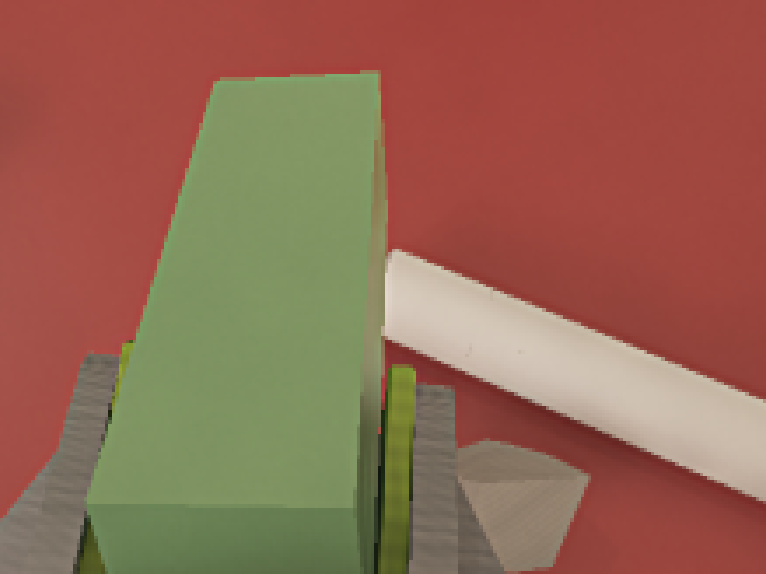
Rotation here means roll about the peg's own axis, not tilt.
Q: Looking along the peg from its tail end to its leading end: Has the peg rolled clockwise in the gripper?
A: No

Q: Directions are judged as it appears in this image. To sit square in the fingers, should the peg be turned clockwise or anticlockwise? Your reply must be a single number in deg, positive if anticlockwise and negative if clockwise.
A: -8
